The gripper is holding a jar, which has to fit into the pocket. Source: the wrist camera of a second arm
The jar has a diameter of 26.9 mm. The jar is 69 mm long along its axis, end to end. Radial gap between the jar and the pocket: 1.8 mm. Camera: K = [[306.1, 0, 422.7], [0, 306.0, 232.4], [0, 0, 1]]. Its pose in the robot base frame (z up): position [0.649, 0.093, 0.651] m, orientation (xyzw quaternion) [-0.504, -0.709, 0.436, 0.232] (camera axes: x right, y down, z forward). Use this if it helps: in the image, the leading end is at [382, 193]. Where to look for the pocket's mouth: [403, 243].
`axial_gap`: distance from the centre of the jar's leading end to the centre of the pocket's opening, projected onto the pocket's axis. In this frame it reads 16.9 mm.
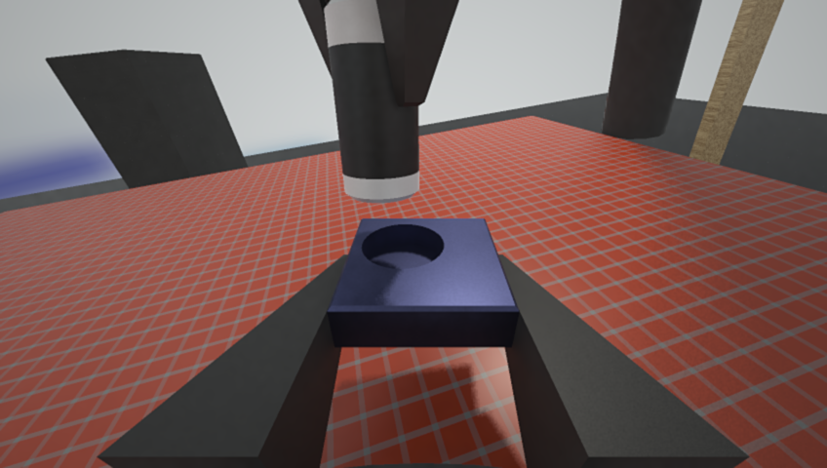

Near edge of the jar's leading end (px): [382, 203]
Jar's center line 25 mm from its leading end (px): [378, 120]
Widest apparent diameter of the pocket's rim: 82 px
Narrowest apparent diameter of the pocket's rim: 44 px
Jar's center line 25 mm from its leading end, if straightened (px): [377, 122]
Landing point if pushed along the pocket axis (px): [385, 233]
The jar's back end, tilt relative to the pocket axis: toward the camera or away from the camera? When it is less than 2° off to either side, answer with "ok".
Away
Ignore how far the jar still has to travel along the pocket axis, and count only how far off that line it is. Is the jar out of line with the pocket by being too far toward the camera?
No
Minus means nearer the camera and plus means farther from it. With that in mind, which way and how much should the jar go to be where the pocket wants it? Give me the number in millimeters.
-8.7 mm
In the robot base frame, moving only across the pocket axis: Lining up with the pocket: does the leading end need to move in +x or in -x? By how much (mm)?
4.5 mm +x
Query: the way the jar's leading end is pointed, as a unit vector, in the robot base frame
[0.16, -0.05, -0.99]
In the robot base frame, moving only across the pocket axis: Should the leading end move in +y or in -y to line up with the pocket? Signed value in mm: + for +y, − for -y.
9.8
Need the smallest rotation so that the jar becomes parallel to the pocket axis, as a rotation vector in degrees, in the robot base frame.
[-3, 6, -1]
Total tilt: 7°
